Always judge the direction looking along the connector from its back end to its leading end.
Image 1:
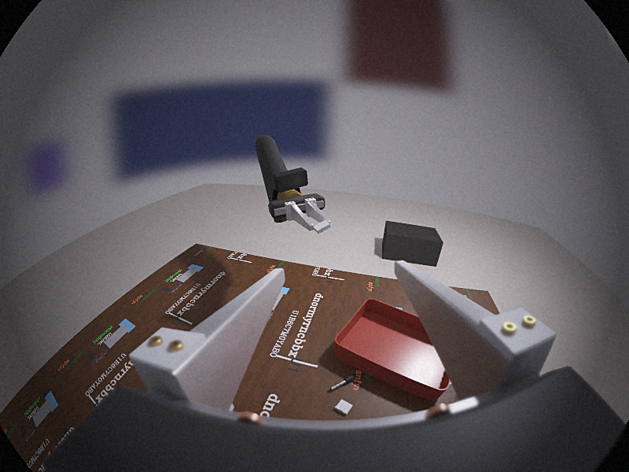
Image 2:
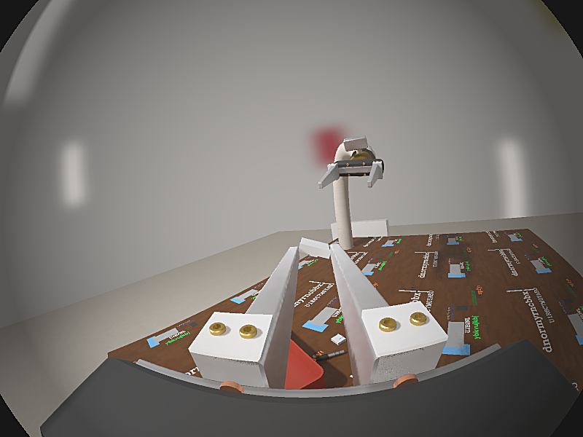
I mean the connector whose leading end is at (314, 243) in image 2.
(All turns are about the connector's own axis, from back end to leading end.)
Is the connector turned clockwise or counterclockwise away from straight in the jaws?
clockwise

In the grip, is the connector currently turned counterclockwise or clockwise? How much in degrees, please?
18° clockwise

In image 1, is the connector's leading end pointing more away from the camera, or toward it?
toward
